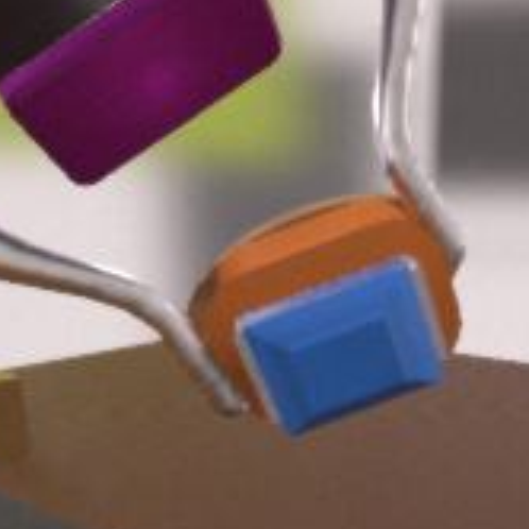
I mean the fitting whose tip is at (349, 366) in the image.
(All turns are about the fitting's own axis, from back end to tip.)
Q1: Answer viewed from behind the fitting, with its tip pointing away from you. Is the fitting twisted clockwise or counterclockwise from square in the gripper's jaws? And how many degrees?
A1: counterclockwise, 12 deg

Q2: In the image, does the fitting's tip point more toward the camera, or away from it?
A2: toward
